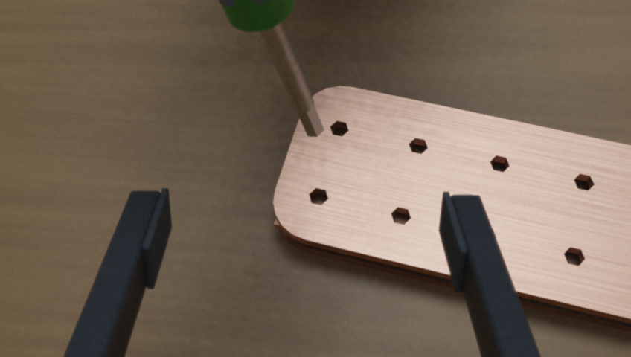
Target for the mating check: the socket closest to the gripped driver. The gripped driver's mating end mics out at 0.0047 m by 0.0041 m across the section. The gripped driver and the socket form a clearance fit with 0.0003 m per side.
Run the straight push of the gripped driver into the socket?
Not yet. Swing the gripped driver's back end 12° right and 5° towards the camera, pivoting on its bottom. Twist it 3° clockwise, as seen from its back end. Then slide it straight in.
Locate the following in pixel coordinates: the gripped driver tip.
(314, 130)
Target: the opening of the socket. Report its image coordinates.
(318, 196)
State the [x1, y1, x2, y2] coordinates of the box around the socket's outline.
[309, 188, 328, 205]
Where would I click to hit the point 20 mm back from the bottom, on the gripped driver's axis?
(291, 75)
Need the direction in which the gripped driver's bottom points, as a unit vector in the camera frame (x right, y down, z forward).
[0.24, 0.51, 0.82]
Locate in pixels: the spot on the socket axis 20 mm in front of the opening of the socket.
(316, 160)
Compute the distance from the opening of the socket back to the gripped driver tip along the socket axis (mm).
33.6
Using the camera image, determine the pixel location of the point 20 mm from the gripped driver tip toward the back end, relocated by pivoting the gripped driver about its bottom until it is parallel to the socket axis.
(311, 79)
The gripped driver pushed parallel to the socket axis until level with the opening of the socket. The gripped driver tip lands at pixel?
(318, 195)
